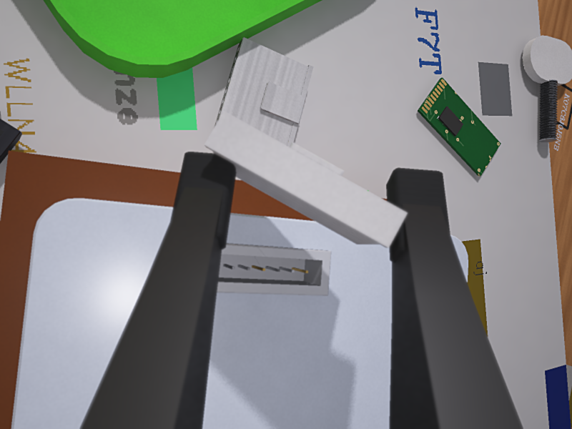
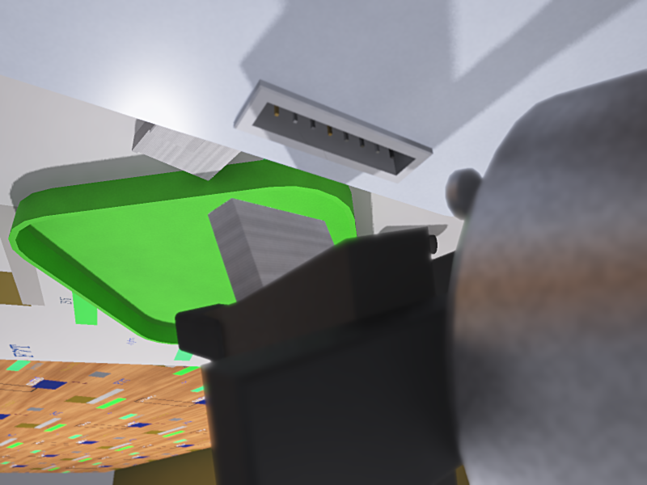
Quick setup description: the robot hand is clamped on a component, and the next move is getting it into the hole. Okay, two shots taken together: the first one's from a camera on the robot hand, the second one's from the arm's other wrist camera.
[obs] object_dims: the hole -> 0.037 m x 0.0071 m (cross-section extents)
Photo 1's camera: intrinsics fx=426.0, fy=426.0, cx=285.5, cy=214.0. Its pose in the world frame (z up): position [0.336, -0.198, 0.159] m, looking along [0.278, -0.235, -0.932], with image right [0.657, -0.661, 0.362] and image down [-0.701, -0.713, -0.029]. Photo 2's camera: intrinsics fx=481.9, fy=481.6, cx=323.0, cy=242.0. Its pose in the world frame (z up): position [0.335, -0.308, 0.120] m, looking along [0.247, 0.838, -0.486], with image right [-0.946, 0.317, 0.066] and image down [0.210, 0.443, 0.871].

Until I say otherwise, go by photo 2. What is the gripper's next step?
Swing the component's tail end 17 deg left and 12 deg toward the camera, pivoting on its leading end. Turn it 25 deg counterclockwise, as seen from its tail end. Move the component 15 mm right and 13 mm toward the camera. Then push it straight in.

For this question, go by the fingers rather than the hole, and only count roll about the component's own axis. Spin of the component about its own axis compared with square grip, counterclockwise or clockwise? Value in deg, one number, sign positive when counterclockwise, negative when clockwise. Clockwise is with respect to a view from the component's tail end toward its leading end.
-25
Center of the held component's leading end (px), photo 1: [298, 196]
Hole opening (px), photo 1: [258, 269]
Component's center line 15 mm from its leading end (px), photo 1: [301, 189]
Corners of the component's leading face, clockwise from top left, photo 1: [241, 149], [369, 220], [356, 244], [228, 172]
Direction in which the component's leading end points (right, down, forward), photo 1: [-0.01, 0.07, 1.00]
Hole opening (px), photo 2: [339, 143]
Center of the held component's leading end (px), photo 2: [273, 217]
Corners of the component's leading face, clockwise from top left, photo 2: [207, 213], [231, 196], [324, 219], [303, 231]
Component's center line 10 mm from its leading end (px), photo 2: [288, 256]
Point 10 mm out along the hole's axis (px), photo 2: [343, 181]
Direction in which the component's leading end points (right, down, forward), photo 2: [-0.36, -0.89, 0.28]
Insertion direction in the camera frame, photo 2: [-0.07, -0.87, 0.49]
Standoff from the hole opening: 9 mm
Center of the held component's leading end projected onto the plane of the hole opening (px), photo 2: [272, 184]
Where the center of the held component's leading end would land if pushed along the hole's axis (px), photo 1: [285, 199]

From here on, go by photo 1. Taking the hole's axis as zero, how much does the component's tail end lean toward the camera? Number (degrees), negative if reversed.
21

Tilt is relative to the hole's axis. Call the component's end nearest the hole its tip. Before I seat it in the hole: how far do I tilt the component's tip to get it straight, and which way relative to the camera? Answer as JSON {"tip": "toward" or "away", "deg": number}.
{"tip": "toward", "deg": 21}
